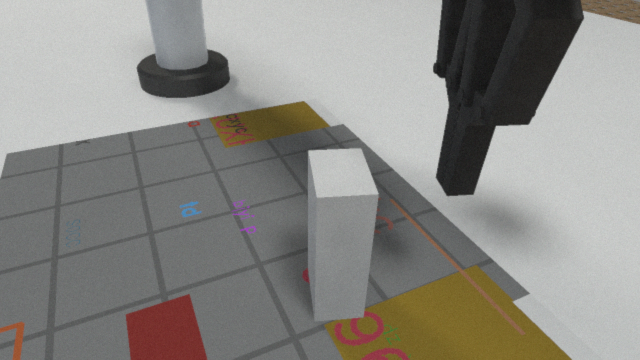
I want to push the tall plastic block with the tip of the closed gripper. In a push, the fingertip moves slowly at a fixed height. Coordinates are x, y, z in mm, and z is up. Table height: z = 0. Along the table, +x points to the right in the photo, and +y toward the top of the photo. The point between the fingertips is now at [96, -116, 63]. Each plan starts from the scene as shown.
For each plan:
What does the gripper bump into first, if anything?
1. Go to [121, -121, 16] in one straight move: Nothing
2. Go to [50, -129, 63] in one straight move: The tall plastic block
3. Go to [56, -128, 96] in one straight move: Nothing
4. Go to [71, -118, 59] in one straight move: Nothing
